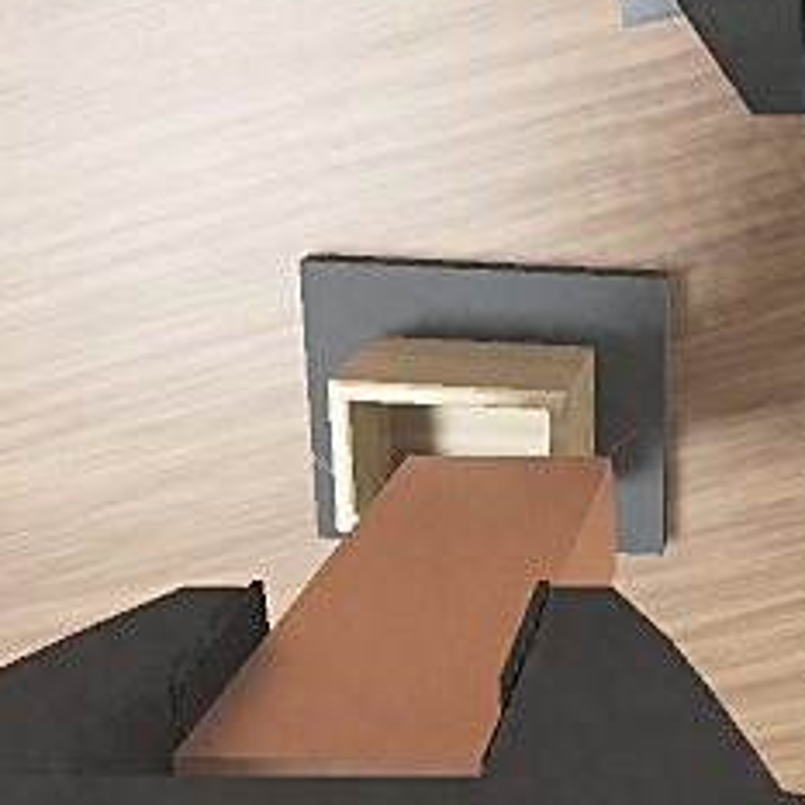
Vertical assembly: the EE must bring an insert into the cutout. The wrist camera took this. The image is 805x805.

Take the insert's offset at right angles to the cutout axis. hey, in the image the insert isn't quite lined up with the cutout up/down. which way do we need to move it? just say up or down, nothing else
up
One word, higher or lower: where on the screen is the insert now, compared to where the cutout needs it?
lower
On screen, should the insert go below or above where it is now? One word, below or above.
above
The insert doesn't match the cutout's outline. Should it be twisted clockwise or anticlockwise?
clockwise
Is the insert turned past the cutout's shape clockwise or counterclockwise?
counterclockwise
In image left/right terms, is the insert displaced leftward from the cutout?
No
